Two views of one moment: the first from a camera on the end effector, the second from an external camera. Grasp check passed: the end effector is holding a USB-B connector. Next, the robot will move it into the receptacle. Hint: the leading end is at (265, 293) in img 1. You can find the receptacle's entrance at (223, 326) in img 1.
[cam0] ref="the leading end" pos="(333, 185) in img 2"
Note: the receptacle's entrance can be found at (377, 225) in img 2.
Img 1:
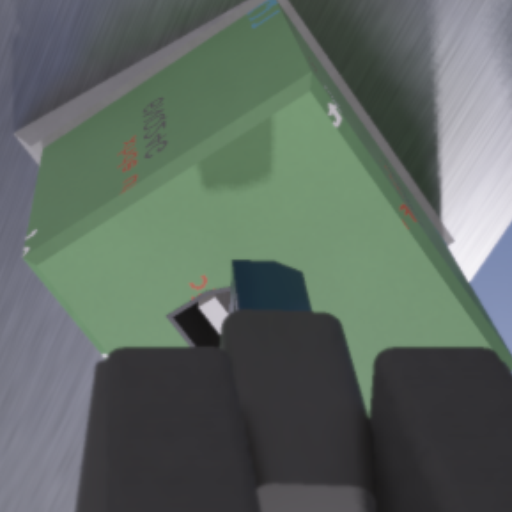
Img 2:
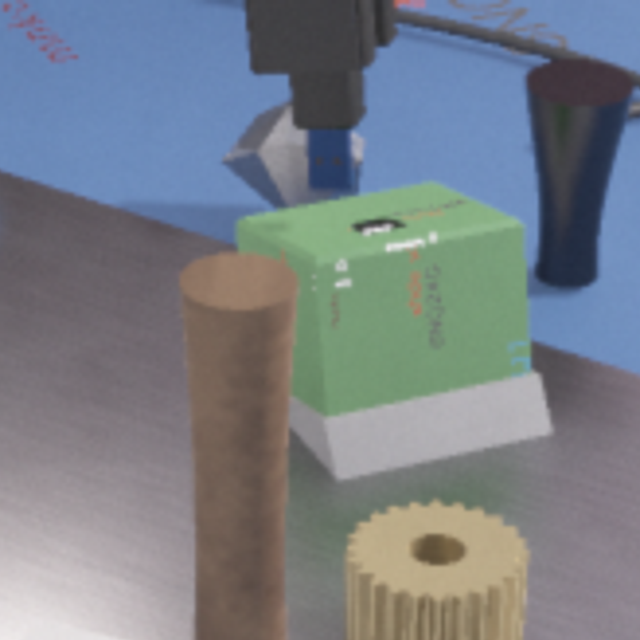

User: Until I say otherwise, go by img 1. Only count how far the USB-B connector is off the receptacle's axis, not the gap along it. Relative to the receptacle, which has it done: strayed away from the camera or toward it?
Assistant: toward
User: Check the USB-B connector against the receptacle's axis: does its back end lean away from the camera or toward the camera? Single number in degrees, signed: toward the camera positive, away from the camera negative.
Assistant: -1
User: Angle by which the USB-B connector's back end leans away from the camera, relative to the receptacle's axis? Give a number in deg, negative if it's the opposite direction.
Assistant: 1
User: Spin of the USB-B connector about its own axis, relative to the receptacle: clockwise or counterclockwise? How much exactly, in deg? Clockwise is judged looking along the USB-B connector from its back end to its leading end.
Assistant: Clockwise, 36°
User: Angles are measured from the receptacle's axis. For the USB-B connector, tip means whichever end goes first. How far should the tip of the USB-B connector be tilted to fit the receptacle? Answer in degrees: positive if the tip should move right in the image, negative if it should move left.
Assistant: -2°
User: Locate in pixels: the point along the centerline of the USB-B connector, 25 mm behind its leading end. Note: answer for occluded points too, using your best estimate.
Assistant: (297, 471)
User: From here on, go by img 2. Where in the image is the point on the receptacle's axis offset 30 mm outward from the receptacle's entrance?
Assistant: (365, 63)
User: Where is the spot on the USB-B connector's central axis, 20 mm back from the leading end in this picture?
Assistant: (326, 78)
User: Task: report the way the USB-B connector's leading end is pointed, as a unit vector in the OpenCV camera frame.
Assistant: [0.05, 0.85, 0.53]
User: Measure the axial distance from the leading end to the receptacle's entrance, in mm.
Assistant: 6.9 mm
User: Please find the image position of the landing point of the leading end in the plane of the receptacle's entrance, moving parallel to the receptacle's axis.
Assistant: (336, 221)
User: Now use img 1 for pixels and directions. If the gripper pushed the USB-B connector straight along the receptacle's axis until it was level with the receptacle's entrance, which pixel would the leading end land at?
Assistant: (257, 258)
